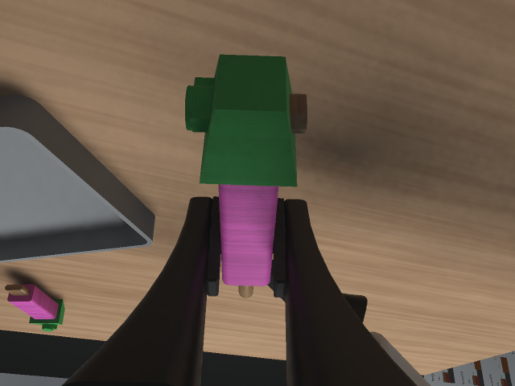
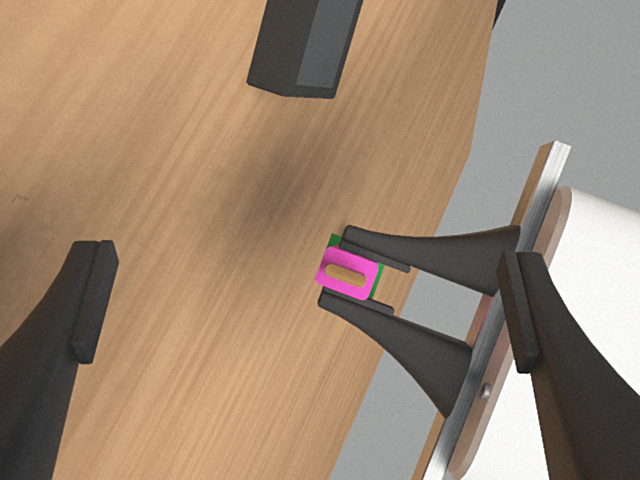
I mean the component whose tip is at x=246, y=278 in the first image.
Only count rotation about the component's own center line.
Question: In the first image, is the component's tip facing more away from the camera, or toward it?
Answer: Away
